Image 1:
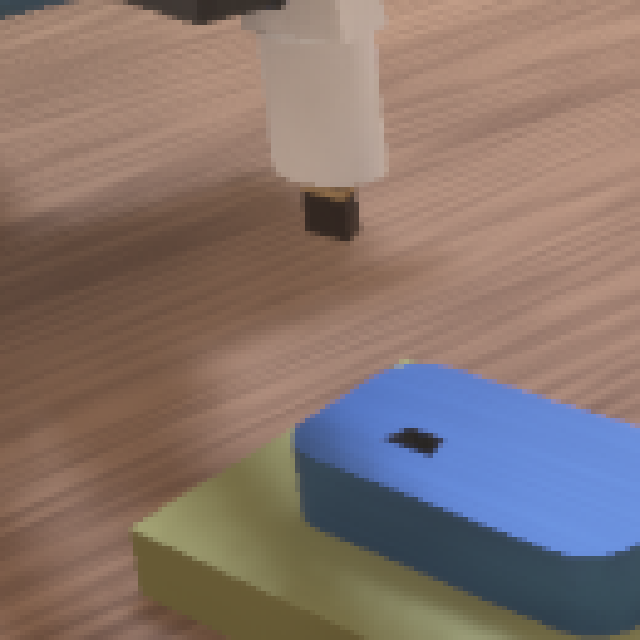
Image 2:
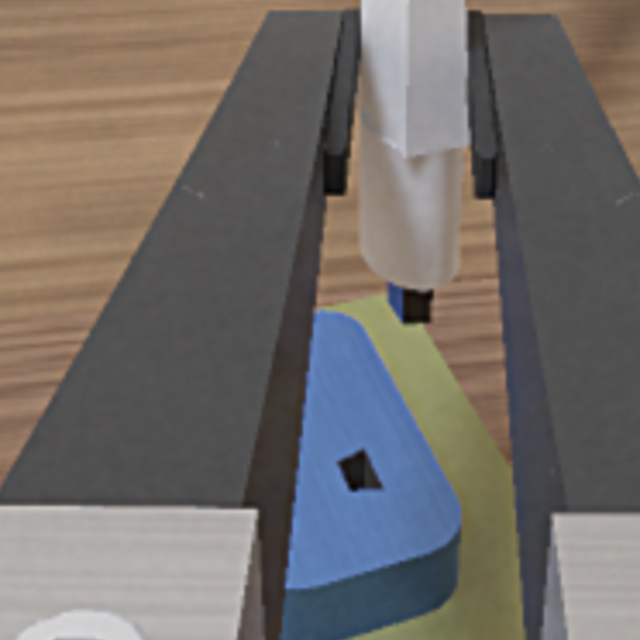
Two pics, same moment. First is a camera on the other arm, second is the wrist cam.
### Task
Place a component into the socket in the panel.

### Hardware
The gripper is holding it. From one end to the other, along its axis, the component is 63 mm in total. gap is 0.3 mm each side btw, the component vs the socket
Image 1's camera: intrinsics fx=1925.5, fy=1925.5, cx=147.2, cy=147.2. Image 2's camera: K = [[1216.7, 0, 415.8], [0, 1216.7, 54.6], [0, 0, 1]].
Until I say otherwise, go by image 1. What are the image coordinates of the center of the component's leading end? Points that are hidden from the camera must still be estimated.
(336, 232)
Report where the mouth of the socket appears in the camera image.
(416, 440)
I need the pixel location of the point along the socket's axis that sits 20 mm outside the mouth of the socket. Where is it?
(399, 268)
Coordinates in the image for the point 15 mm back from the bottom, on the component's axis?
(321, 94)
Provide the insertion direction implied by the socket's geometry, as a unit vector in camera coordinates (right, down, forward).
[0.14, 0.93, 0.34]
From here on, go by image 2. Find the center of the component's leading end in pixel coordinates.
(407, 310)
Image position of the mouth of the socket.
(358, 472)
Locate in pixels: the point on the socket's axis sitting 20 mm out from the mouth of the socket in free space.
(357, 327)
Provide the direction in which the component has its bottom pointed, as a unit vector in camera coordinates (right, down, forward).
[-0.02, 0.90, 0.43]
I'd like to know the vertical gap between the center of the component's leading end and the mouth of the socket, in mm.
24.4
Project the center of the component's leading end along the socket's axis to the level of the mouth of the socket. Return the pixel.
(404, 492)
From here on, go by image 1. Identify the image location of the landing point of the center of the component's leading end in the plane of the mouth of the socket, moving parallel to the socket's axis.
(360, 443)
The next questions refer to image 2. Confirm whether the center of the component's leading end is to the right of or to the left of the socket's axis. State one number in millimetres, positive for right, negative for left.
5.1
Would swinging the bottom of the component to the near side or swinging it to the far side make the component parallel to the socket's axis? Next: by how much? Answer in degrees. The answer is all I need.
0°
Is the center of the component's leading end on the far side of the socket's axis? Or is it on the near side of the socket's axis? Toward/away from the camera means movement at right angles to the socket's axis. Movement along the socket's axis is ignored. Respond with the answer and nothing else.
near side
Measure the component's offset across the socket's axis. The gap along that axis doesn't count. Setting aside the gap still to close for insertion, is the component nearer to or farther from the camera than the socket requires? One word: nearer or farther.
nearer
